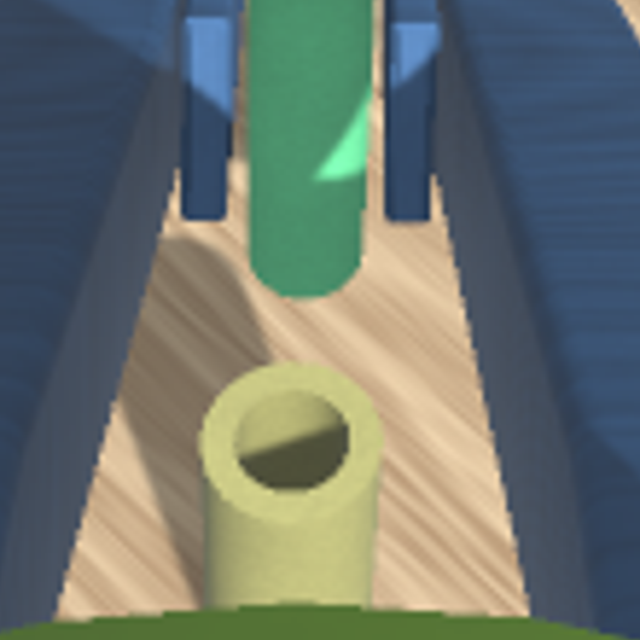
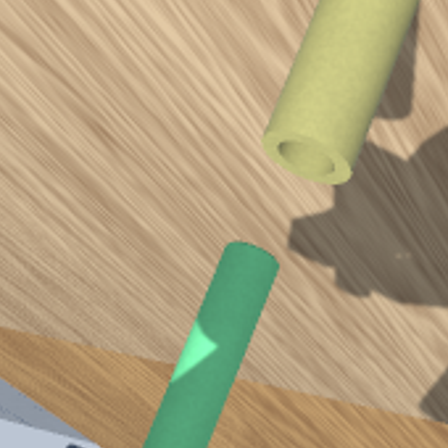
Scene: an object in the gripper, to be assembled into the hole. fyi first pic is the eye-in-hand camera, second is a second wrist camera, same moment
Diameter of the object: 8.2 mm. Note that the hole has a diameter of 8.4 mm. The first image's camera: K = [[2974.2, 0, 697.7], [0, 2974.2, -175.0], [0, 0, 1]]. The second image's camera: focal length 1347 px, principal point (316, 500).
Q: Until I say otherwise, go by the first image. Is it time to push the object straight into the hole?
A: No. Shift the object 1 mm to the left and 8 mm nearer to the camera. Then guide it straight in.

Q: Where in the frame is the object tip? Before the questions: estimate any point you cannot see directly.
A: (305, 253)

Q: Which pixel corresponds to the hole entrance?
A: (292, 440)

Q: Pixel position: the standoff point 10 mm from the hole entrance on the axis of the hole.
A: (293, 370)

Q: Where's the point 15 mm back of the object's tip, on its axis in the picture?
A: (308, 133)

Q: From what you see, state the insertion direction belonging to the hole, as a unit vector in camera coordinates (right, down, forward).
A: [-0.11, 0.65, 0.75]

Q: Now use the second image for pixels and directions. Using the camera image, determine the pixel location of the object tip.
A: (253, 254)

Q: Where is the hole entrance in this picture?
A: (306, 158)

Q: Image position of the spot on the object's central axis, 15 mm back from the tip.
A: (214, 349)

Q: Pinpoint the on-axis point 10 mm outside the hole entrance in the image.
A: (280, 221)

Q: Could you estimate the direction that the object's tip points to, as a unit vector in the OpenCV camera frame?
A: [0.35, -0.92, 0.19]

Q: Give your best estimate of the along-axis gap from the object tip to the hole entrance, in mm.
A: 13

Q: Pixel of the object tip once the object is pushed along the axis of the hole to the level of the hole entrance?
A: (286, 173)

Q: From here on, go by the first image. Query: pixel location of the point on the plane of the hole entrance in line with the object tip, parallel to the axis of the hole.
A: (302, 349)
